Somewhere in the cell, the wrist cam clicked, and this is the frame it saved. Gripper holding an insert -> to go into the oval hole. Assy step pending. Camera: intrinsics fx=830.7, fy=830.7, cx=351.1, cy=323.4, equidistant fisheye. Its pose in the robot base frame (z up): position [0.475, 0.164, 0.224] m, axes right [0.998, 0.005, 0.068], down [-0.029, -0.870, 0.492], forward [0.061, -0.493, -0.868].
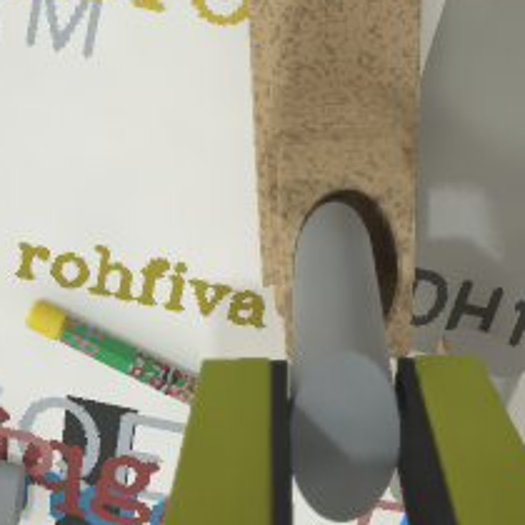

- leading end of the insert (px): (333, 273)
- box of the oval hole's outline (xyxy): [297, 191, 398, 348]
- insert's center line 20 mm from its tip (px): (337, 341)
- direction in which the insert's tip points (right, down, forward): [-0.05, -0.49, 0.87]
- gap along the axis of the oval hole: 0 mm
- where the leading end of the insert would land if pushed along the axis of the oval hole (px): (333, 273)
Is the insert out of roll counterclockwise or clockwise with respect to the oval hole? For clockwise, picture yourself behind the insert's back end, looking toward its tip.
clockwise
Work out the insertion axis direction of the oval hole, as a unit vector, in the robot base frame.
[0.00, 0.00, -1.00]
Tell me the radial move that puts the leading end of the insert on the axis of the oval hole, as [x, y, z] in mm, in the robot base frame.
[2.2, -0.2, 0.0]
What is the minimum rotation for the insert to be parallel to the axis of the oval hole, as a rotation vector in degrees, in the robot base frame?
[0, 1, 0]
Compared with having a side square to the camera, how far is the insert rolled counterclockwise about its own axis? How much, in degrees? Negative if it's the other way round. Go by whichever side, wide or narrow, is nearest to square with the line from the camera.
-4.5
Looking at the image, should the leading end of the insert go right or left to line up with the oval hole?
right
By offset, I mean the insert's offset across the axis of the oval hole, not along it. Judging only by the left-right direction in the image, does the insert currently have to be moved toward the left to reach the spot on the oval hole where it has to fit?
No
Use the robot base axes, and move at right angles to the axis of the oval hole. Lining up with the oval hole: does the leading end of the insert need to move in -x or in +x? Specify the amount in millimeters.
2 mm +x
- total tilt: 1.2 degrees
